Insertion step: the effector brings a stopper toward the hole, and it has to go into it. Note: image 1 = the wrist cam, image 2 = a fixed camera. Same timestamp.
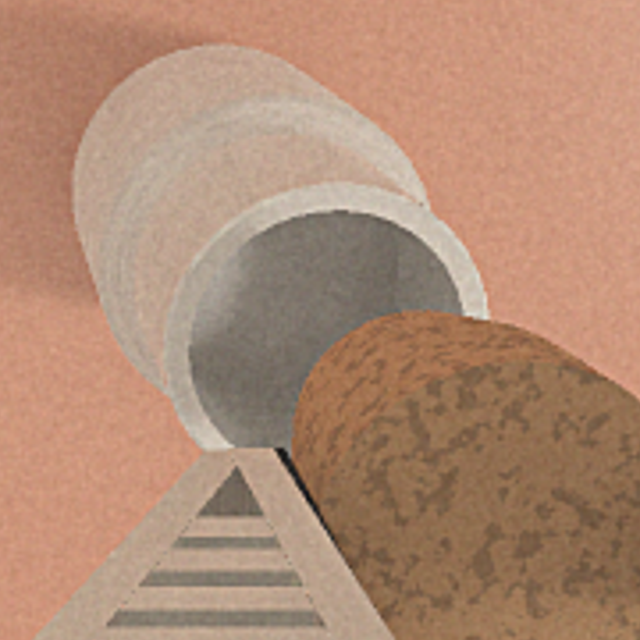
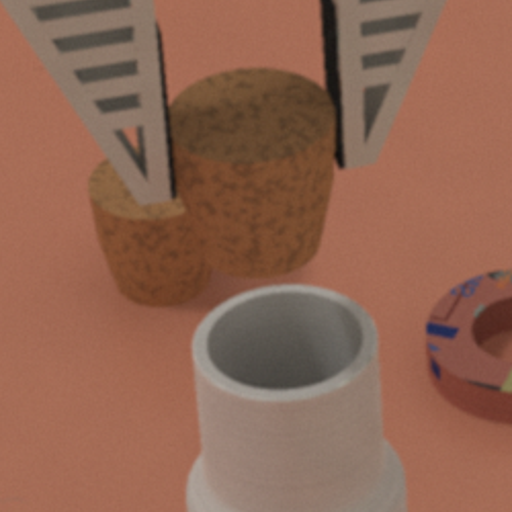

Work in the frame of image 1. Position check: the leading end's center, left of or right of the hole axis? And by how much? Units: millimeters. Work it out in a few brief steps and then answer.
Leading end at (410, 423), hole at (326, 346)
Gap along the axis ≈ 18.4 mm
Pushed straight in, it lands at (355, 351)
Its miss has a component of 28.8 px right
Scale that way ≈ 11.86 px/mm
Offset = 28.8 / 11.86 = 2.4 mm
Final answer: right, 2.4 mm
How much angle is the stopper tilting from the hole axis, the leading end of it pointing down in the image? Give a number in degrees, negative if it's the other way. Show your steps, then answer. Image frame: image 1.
Leading end at (410, 423)
20 mm back along its center line: (490, 527)
If it were straight, that would be at (491, 527)
The difference has a component of 0.1 px up in the image
At about 14.63 px/mm, that's 0.1 / 14.63 = 0.0 mm
Its tail end leans asin(0.0 / 20) = 0° that way
Final answer: 0
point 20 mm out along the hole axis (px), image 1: (383, 425)
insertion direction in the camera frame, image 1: [0.00, -0.35, 0.94]
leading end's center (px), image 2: (260, 242)
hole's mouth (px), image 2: (284, 339)
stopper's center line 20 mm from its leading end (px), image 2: (251, 129)
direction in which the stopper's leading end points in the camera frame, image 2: [0.00, 0.81, 0.59]
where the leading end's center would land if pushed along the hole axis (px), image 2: (268, 341)
